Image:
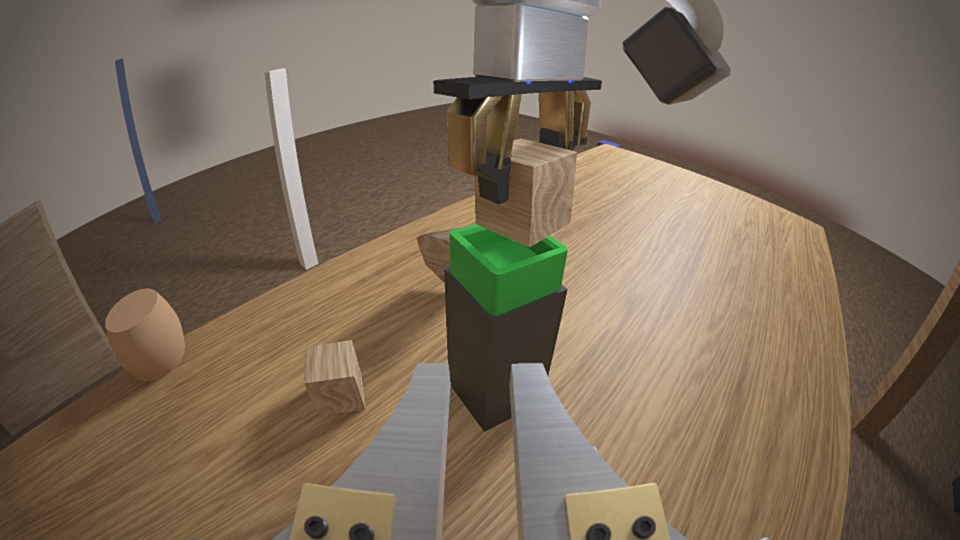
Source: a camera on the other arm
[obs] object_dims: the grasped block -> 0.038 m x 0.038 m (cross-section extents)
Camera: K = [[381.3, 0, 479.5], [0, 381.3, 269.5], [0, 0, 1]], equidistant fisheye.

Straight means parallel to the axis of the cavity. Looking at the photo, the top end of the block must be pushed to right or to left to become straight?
right
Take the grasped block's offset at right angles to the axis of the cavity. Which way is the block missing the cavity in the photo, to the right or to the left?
It's missing it to the right.
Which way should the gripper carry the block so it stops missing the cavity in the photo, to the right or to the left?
It should carry it to the left.
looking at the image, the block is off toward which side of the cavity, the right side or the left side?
the right side
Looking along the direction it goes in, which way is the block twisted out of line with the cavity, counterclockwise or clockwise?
It's twisted 14° counterclockwise out of line.
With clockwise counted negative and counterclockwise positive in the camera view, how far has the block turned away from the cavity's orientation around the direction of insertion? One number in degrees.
+14°
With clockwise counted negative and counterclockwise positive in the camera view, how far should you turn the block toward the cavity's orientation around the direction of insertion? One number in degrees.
-14°
